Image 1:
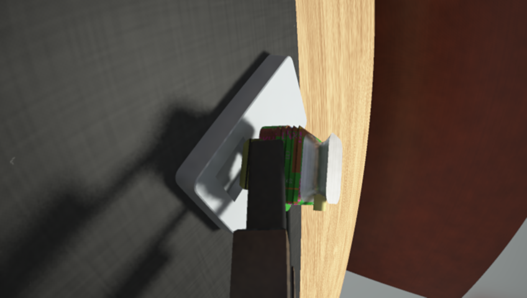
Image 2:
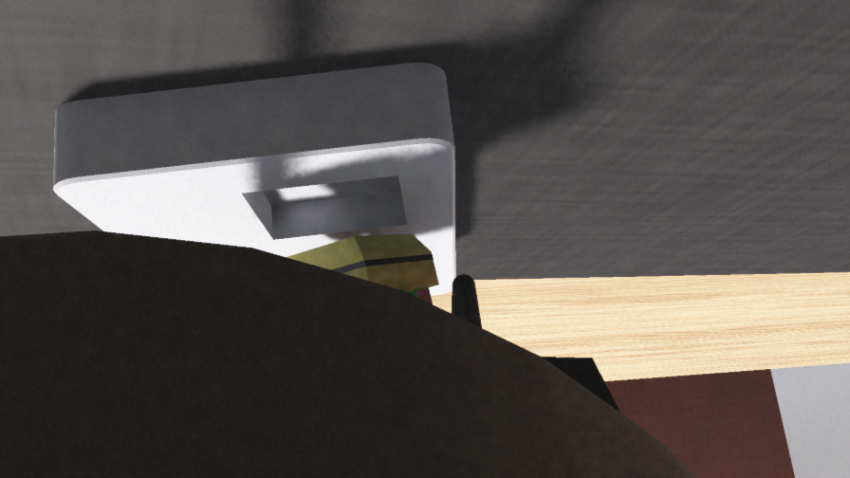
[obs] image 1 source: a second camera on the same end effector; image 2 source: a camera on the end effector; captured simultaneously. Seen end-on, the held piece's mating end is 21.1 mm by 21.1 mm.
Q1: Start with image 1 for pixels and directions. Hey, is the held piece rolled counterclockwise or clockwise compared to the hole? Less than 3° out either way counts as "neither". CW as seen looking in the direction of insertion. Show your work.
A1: Across its tip, its midline runs from (250, 186) to (253, 147)
Matched to the hole, that would run from (245, 183) to (258, 151)
So it's rolled about 28° counterclockwise
Final answer: counterclockwise
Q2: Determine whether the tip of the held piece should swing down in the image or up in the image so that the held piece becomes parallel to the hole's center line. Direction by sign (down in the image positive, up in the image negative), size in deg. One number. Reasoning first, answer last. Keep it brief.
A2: Tip at (251, 167)
30 mm back along its center line: (316, 169)
If it were straight, that would be at (313, 187)
The difference has a component of 17.9 px up in the image
At about 2.5 px/mm, that's 17.9 / 2.5 = 7.2 mm
Its back end leans asin(7.2 / 30) = 14° that way, so its tip points down in the image
Final answer: -14
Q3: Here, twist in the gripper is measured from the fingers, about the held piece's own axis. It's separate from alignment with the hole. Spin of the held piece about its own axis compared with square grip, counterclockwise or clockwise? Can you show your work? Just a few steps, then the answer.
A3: Across its tip, its midline runs from (250, 186) to (253, 147)
Square in the fingers, that would run from (245, 183) to (258, 151)
So it's rolled about 27° counterclockwise
Final answer: counterclockwise
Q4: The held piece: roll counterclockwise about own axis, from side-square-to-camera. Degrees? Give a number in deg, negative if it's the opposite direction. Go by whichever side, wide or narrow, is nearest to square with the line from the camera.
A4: -7
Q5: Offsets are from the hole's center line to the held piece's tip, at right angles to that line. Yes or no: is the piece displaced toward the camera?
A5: No
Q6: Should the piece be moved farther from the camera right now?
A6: No
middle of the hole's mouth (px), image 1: (238, 170)
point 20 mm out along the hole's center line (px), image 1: (276, 183)
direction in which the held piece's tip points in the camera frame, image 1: [-0.88, 0.00, 0.48]
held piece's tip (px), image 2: (337, 248)
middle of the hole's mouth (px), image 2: (330, 210)
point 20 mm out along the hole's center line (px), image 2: (340, 337)
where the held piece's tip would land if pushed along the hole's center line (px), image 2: (335, 217)
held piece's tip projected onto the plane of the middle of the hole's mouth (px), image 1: (242, 163)
